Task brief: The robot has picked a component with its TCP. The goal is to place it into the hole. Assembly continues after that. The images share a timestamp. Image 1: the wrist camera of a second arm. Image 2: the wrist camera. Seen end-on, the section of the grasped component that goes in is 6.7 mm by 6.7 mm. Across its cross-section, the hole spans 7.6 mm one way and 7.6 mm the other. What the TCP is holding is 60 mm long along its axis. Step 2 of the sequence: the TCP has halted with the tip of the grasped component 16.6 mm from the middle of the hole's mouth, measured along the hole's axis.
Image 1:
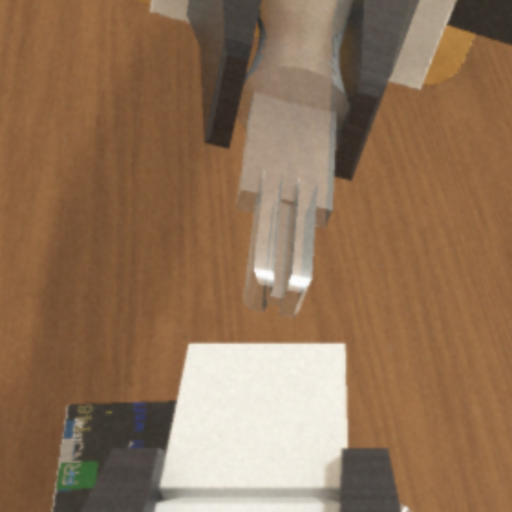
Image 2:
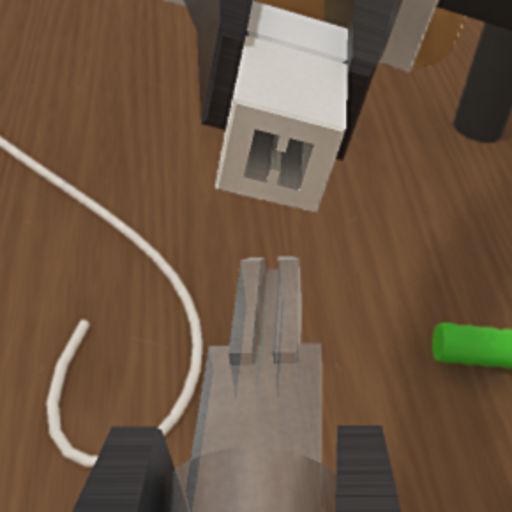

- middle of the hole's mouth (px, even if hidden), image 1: [273, 390]

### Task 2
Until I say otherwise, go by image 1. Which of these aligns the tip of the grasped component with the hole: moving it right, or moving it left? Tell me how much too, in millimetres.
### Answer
0.8 mm right

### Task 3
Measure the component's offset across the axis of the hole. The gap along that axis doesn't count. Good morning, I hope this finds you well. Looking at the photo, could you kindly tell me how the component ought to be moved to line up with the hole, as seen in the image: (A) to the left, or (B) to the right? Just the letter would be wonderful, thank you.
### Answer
B
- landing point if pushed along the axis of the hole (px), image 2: [281, 187]

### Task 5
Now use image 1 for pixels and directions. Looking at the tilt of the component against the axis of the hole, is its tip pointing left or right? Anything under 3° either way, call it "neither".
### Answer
neither

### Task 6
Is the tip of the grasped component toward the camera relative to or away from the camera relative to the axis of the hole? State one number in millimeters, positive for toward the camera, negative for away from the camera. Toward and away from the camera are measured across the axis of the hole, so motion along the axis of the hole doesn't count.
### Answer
-4.2

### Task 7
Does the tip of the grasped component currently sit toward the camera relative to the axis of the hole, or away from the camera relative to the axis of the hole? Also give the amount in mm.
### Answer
4.2 mm away

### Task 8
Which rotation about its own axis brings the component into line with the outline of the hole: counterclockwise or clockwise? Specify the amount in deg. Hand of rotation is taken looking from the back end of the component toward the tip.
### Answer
18° clockwise

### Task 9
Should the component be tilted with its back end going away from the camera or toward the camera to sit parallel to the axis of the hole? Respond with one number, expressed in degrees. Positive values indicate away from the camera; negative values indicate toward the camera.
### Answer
+8

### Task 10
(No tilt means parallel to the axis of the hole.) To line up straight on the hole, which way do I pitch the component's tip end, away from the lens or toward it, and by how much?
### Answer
Toward the lens, 8°
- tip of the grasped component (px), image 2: [273, 274]
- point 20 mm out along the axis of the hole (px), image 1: [287, 255]
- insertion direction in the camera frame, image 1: [0.00, 0.73, -0.68]

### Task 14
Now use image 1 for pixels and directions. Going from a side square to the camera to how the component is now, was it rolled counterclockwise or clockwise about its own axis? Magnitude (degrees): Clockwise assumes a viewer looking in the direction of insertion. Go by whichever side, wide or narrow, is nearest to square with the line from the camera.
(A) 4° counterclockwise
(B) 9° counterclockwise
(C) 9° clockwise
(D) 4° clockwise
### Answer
B
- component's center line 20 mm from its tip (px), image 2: [263, 393]

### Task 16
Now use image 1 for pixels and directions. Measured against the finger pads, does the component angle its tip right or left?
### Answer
right
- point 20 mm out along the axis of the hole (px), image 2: [266, 268]
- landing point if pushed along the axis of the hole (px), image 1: [263, 416]
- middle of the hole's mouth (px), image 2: [278, 161]
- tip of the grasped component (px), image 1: [275, 301]

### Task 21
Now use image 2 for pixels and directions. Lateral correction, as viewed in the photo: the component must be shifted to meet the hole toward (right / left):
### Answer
Left

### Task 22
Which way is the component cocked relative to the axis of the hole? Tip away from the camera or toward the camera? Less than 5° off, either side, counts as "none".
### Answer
away
